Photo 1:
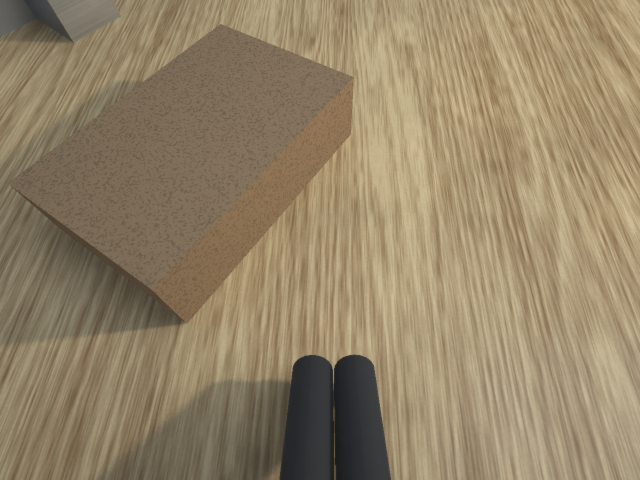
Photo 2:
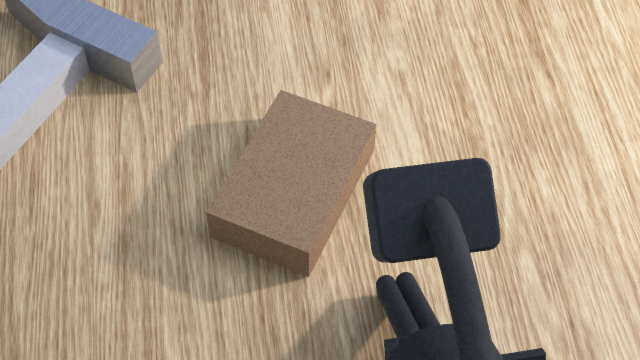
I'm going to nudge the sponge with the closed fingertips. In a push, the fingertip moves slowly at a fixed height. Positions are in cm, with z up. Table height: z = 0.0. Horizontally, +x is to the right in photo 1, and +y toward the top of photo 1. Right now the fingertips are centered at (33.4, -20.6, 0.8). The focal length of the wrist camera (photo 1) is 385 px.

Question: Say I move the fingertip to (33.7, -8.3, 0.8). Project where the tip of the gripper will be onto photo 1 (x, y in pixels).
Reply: (333, 82)

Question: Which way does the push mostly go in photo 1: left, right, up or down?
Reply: up

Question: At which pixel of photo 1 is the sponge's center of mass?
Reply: (205, 154)

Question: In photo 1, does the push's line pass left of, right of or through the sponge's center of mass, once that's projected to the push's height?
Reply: Right of it

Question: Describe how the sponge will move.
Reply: It slides, and turns counterclockwise by about 20° (seen from above).
